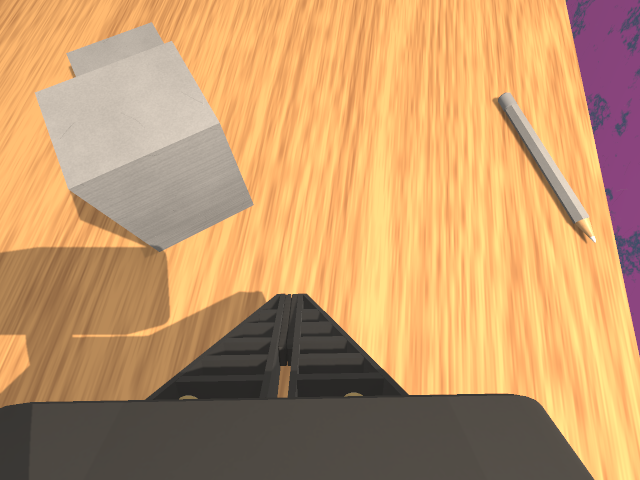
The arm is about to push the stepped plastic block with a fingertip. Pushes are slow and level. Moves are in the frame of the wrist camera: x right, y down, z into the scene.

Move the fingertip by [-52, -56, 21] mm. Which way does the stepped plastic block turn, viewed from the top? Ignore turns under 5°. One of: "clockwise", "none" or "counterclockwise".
none

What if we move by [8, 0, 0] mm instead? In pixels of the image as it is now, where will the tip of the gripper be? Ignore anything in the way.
[312, 301]

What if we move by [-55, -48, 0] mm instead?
[149, 177]

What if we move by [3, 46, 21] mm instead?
[303, 395]

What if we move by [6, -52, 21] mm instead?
[309, 176]

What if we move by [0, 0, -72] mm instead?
[254, 387]

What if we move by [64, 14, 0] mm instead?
[459, 337]

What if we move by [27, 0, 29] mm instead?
[353, 290]
